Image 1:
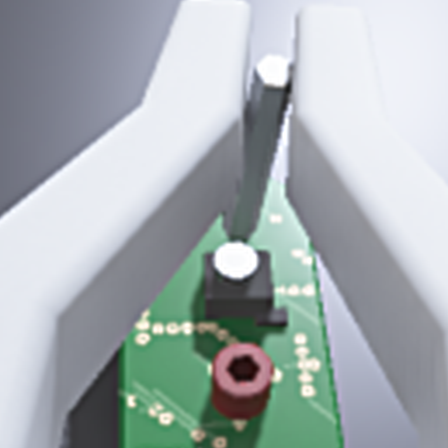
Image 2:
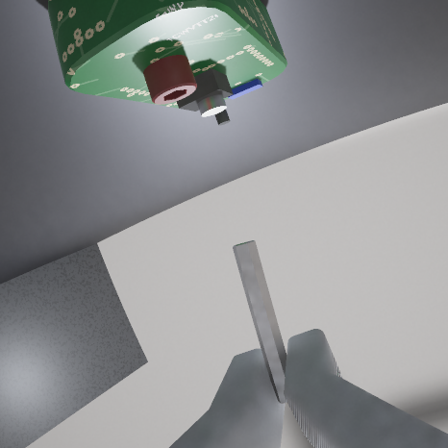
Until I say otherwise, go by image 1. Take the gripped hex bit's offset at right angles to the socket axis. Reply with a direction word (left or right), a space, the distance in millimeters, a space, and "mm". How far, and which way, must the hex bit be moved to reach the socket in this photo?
right 2.9 mm

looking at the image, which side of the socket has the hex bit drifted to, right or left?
left

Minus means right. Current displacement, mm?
2.9 mm

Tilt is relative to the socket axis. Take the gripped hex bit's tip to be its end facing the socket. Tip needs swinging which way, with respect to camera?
Toward the camera.

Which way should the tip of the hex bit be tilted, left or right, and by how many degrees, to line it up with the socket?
Right, 4 degrees
